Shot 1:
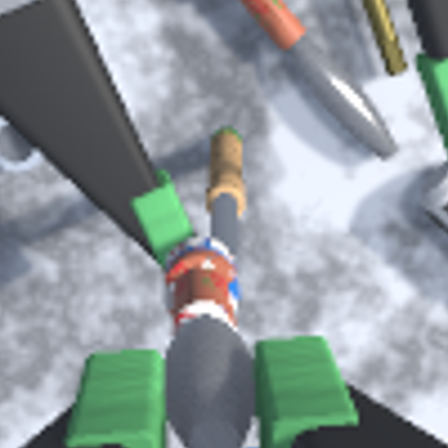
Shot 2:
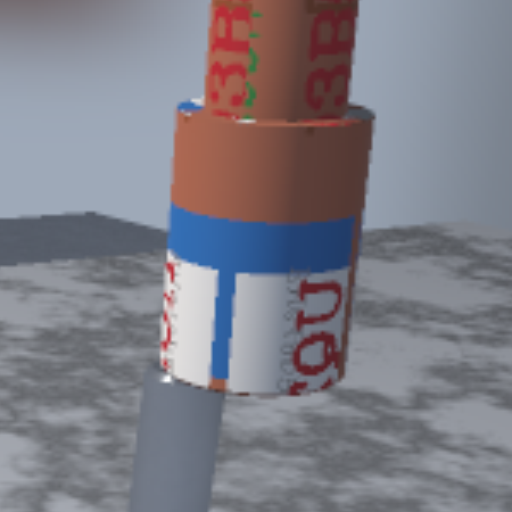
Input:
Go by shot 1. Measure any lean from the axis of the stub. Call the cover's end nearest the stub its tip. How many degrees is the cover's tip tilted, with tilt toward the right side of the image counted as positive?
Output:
-2°
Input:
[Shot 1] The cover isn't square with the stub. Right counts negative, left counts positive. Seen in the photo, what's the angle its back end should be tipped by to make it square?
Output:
2°
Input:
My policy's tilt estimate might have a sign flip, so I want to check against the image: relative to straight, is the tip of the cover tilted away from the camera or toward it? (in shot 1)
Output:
The tip is tilted away from the camera.
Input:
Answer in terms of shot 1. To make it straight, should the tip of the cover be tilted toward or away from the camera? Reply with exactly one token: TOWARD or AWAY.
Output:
TOWARD
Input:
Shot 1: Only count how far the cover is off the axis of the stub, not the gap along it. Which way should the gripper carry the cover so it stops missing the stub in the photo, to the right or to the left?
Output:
It should carry it to the right.
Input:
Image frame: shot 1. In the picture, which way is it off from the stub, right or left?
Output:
left
